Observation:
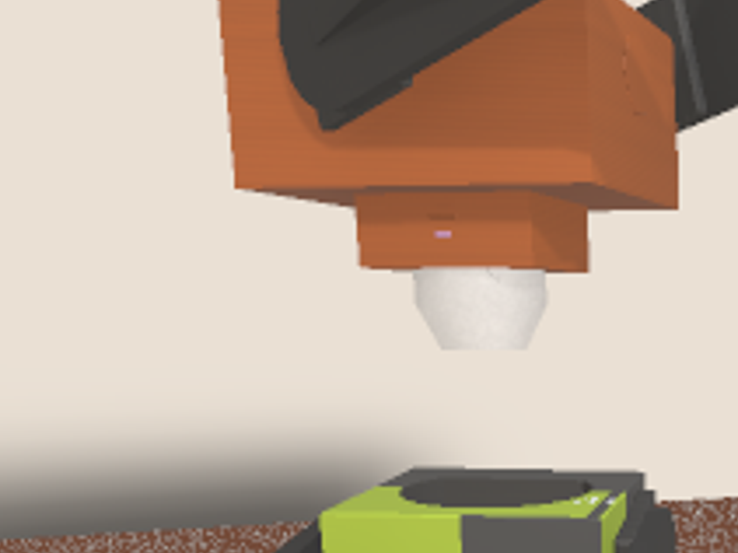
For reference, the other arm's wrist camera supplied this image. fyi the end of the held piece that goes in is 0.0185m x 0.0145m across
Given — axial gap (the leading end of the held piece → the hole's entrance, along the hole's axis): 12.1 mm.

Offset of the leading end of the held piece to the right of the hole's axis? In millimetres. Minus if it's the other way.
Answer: -0.8
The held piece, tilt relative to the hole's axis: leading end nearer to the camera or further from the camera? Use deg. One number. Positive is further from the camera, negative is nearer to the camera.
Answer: -3
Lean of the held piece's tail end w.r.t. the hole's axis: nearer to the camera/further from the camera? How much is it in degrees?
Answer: further, 3°
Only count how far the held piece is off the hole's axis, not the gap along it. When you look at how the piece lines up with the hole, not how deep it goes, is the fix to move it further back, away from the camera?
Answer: No
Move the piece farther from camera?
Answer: No
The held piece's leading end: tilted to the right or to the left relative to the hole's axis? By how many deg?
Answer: 0°
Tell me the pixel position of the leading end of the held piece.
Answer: [484, 349]
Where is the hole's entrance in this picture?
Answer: [497, 489]
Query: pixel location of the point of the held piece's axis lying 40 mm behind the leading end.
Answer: [468, 59]
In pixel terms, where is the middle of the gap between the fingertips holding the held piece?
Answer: [476, 76]
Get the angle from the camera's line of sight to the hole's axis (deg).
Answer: 79°
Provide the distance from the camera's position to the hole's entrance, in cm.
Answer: 14.0 cm
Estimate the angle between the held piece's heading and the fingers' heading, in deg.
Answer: 78°
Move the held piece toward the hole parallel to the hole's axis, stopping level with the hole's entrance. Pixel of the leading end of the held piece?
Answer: [488, 431]
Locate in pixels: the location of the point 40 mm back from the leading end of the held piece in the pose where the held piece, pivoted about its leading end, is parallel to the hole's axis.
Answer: [469, 57]
